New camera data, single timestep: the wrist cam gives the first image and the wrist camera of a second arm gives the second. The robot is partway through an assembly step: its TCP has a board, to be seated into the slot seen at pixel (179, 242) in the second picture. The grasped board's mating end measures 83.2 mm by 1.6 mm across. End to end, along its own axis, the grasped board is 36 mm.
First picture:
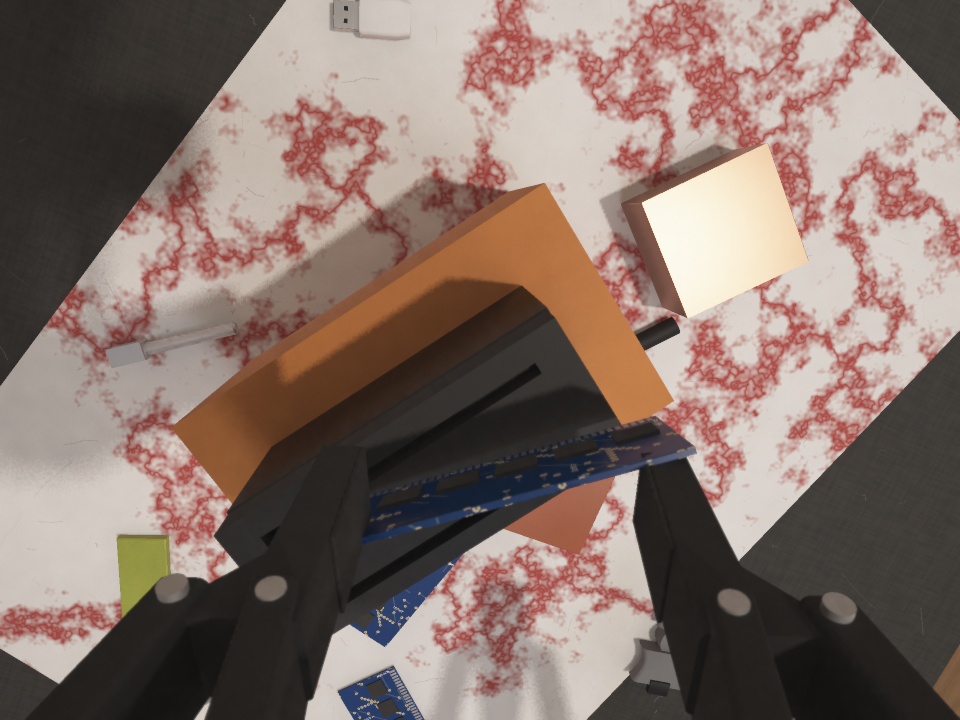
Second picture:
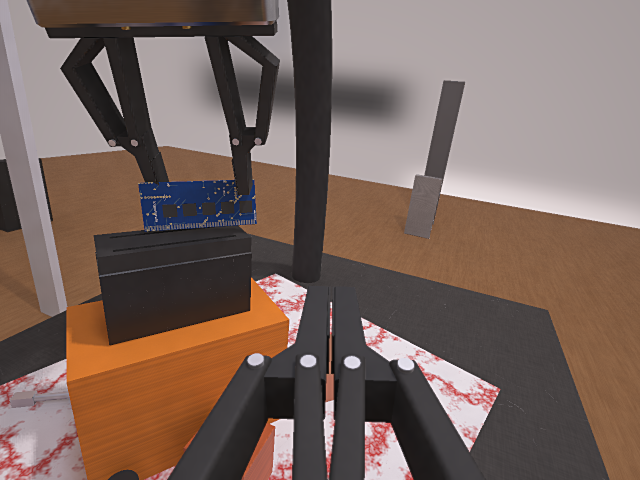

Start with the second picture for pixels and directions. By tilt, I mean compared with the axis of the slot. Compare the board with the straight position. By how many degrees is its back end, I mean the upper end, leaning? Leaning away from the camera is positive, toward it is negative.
+9°
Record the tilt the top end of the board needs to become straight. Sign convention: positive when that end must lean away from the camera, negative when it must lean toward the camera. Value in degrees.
-9°
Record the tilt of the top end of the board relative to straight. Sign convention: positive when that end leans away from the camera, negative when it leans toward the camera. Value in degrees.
9°
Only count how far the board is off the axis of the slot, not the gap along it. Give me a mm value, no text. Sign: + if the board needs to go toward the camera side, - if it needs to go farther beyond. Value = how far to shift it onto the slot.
16.3
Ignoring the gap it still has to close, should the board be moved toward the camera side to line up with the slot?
Yes
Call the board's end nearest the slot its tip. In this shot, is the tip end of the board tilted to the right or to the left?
It's tilted to the right.
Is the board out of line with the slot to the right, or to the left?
right
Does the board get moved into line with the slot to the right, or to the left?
left
